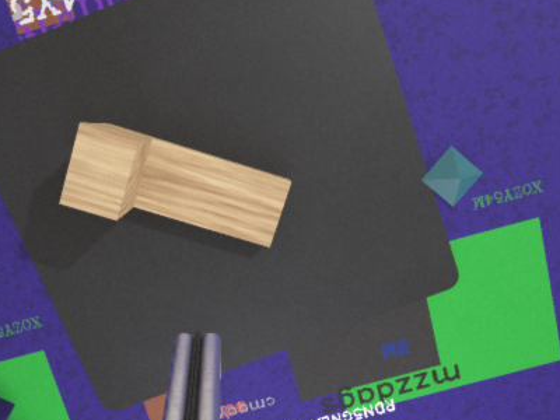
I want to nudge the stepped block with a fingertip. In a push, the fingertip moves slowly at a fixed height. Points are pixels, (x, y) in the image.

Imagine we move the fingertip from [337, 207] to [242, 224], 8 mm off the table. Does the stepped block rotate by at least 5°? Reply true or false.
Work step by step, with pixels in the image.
In the image, it goes mostly left.
The center of mass is at [157, 178].
The push's line passes below the center of mass.
Pushing left, below the center of mass, turns it clockwise.
Answer: true
